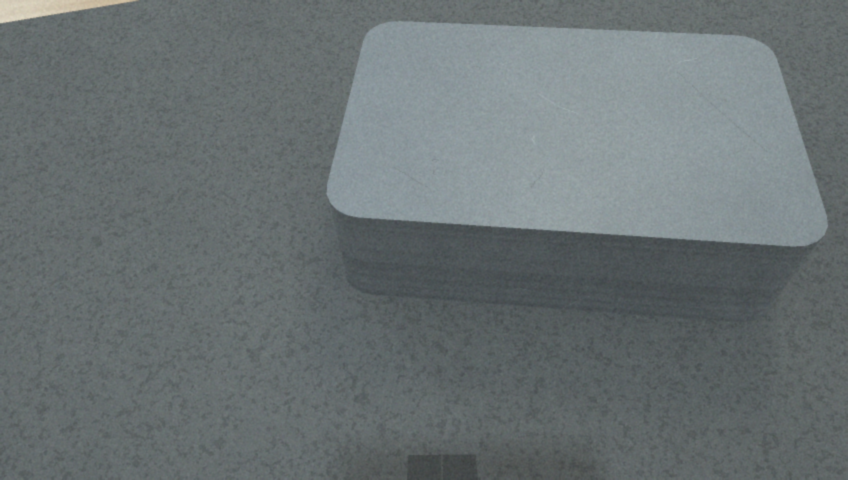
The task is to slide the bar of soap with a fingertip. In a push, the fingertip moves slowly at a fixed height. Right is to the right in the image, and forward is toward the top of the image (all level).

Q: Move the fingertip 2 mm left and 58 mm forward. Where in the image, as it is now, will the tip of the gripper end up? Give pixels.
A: (427, 212)

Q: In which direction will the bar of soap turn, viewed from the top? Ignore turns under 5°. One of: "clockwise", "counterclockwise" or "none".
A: clockwise
